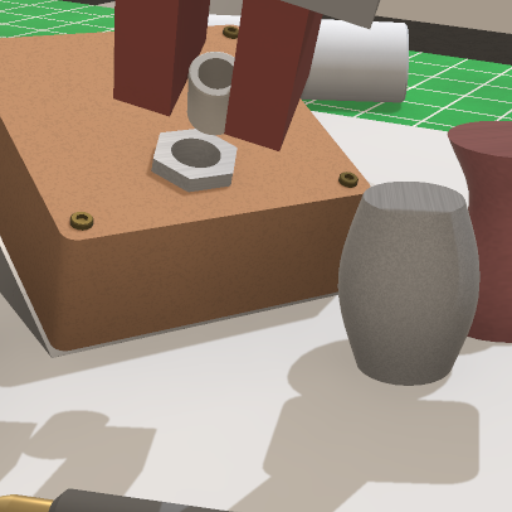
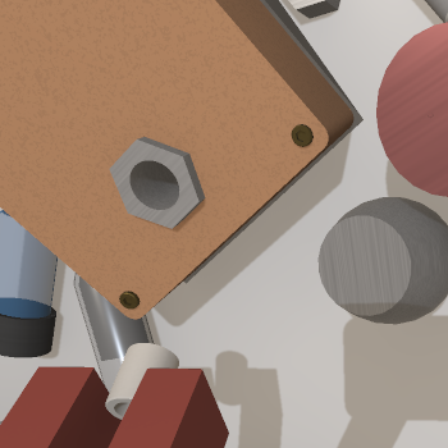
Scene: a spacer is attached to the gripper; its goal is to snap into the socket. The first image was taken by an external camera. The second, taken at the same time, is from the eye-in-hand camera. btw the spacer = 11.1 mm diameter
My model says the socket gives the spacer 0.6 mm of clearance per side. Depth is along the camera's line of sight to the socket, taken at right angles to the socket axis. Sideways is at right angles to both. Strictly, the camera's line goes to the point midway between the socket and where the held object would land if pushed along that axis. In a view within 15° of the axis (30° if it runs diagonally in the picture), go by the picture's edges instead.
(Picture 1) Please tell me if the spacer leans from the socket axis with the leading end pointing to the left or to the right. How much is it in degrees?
right, 3 deg
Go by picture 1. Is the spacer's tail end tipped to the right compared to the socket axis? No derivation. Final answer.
no
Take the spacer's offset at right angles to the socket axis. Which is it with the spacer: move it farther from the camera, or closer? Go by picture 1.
Move it farther from the camera, 32.0 mm.
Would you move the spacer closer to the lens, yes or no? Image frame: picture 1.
No
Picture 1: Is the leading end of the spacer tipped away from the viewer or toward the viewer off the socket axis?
away
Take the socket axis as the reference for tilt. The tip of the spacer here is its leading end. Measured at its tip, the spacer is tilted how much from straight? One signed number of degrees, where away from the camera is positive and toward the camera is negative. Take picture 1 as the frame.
+24°
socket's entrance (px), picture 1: [196, 152]
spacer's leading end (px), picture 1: [214, 112]
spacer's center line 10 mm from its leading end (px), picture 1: [216, 86]
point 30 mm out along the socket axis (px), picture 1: [214, 49]
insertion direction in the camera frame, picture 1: [-0.26, 0.78, 0.57]
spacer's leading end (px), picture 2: [153, 357]
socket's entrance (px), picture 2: [154, 185]
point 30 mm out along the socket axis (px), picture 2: [88, 218]
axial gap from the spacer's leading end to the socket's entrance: 3.36 cm
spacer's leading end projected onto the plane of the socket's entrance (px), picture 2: [210, 299]
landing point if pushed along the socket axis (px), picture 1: [192, 234]
